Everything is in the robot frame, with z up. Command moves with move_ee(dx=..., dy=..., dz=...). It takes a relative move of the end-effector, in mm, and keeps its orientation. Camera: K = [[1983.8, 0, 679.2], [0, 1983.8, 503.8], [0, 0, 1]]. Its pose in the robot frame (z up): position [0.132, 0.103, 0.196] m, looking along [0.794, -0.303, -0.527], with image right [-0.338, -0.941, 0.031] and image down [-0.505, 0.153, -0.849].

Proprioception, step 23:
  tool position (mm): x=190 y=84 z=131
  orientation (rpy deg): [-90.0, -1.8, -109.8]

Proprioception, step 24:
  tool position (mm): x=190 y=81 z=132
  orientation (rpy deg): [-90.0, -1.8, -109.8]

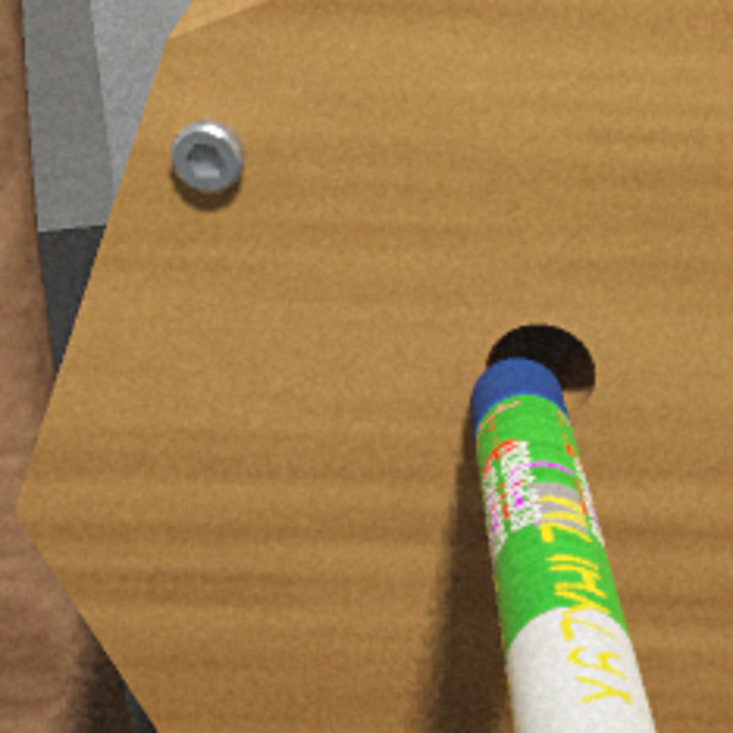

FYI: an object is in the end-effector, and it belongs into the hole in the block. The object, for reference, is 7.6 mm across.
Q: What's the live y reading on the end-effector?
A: 81
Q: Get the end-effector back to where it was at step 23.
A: move_ee(dx=0, dy=3, dz=-1)
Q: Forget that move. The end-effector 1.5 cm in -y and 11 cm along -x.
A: move_ee(dx=-110, dy=-15, dz=0)
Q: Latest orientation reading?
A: [-90.0, -1.8, -109.8]
